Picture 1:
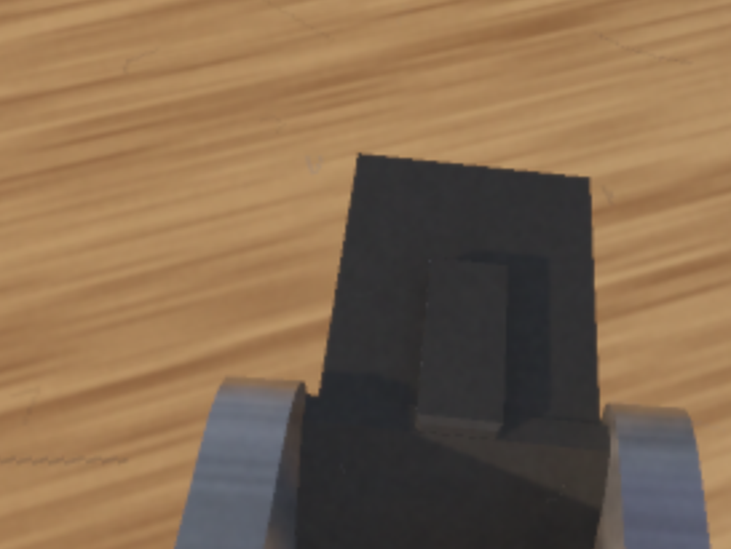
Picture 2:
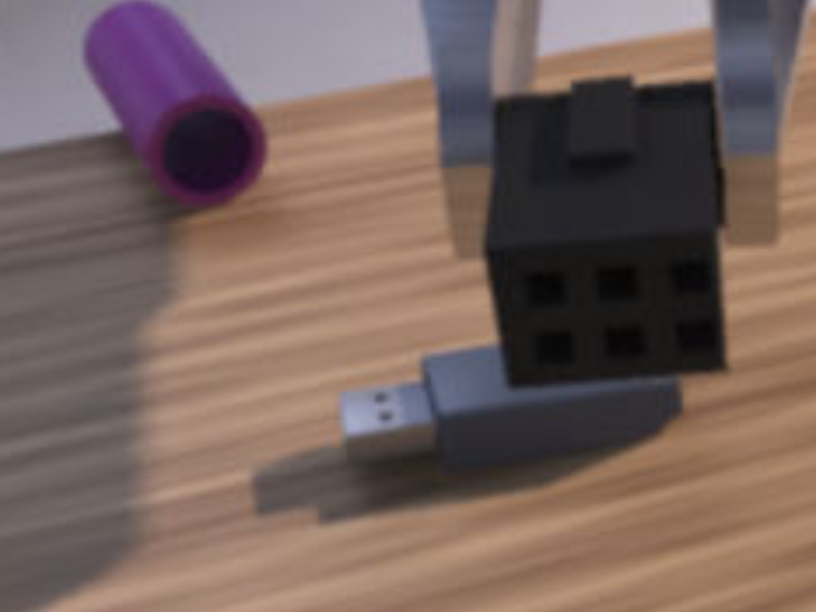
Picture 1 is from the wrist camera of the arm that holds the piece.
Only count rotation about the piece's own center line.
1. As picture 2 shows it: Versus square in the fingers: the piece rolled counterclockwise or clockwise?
Counterclockwise
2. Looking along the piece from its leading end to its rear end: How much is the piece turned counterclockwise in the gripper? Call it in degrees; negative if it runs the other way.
2.7
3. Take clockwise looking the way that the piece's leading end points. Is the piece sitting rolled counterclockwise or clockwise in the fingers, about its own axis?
Clockwise
